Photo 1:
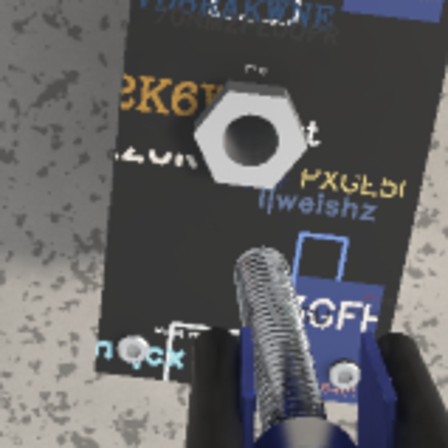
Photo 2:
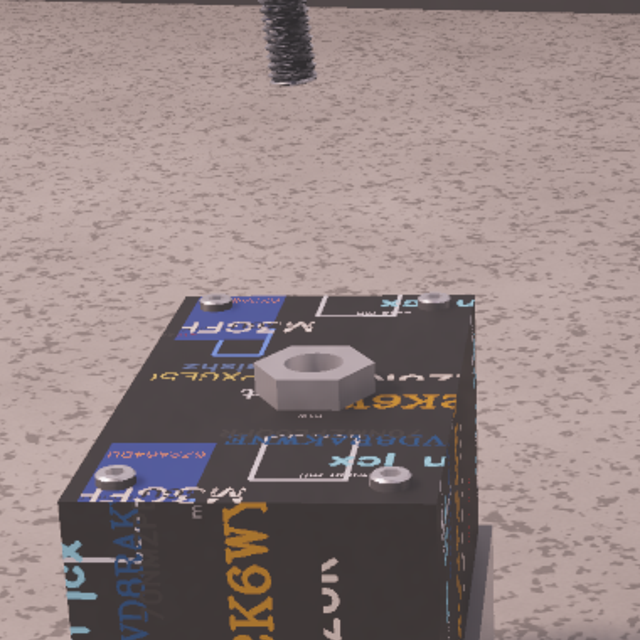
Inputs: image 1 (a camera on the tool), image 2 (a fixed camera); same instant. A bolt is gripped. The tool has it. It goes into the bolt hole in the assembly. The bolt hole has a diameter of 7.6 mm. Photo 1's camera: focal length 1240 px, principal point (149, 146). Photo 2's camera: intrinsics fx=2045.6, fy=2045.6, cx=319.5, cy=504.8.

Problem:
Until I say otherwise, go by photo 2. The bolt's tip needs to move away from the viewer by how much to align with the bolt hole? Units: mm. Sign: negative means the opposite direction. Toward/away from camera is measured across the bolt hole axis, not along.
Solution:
0.1
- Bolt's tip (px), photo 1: (261, 269)
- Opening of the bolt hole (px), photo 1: (250, 140)
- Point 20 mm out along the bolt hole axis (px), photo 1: (252, 207)
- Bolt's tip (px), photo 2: (294, 81)
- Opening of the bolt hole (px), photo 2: (313, 362)
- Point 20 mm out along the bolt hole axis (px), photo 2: (306, 207)
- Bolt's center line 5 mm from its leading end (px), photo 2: (288, 39)
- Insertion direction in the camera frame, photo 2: [0.04, 0.92, 0.38]
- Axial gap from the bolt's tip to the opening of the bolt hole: 35.3 mm
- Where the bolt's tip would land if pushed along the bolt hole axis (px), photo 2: (307, 363)
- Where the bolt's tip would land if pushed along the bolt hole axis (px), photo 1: (256, 140)
